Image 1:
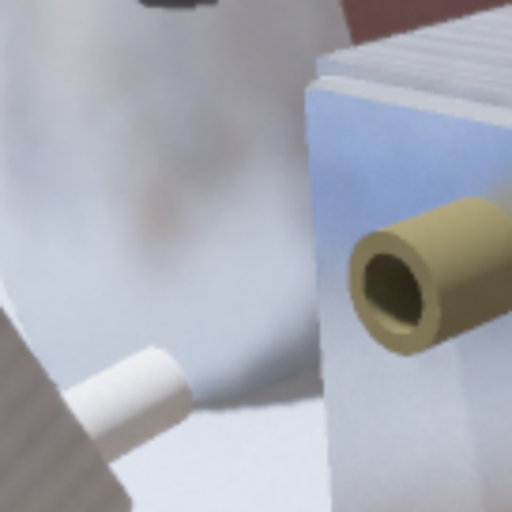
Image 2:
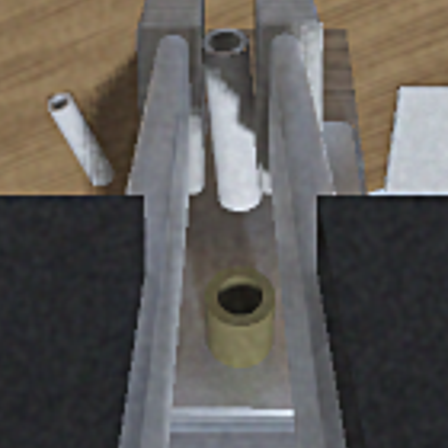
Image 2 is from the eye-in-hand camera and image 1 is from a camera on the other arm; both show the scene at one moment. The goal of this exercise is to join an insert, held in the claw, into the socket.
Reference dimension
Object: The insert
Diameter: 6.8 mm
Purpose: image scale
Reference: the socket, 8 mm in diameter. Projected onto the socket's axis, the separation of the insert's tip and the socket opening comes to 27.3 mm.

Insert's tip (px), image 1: (164, 385)
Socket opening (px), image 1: (392, 293)
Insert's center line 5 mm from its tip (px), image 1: (119, 410)
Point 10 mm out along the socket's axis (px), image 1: (315, 325)
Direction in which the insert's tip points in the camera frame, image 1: [0.67, -0.33, 0.66]
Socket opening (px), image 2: (239, 295)
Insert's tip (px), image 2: (240, 194)
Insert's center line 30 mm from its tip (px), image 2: (225, 45)
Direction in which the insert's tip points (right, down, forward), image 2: [0.10, 0.81, 0.58]
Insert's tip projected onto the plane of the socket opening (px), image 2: (239, 296)
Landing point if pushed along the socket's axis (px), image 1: (392, 292)

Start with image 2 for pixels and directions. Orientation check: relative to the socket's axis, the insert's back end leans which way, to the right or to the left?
Left

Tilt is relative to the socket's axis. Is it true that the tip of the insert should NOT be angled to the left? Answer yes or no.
no
